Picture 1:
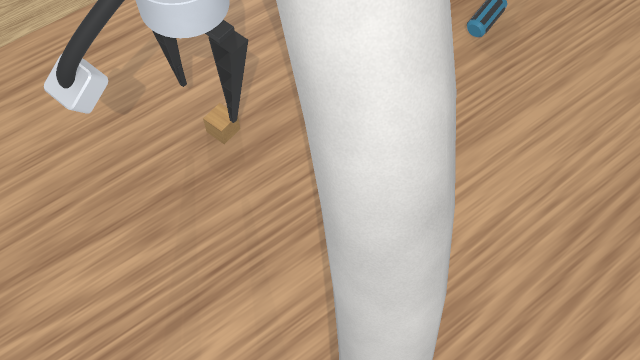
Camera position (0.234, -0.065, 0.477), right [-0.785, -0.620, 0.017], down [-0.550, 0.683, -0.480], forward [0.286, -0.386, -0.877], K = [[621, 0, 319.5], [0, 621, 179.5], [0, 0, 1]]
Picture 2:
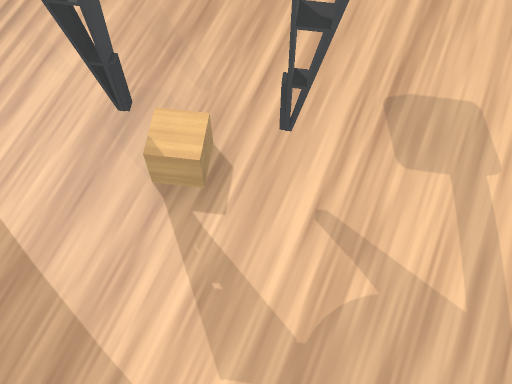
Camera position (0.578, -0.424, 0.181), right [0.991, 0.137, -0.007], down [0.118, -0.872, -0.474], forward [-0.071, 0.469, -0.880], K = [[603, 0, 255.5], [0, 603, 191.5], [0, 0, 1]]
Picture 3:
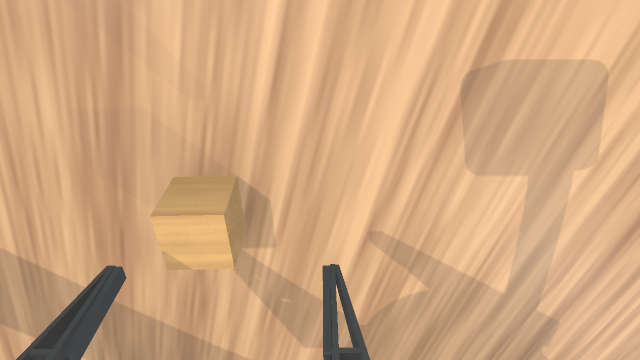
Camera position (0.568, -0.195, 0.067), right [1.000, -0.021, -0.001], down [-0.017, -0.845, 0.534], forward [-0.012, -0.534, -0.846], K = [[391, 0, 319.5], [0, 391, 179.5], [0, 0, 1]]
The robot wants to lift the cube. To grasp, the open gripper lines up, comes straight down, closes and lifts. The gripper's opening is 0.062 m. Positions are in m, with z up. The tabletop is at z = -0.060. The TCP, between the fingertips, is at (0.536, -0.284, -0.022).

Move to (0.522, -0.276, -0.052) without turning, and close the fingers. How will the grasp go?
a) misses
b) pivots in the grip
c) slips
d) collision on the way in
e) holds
e

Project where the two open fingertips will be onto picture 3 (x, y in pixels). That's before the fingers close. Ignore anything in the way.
(116, 196) and (284, 195)

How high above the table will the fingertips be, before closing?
0.008 m
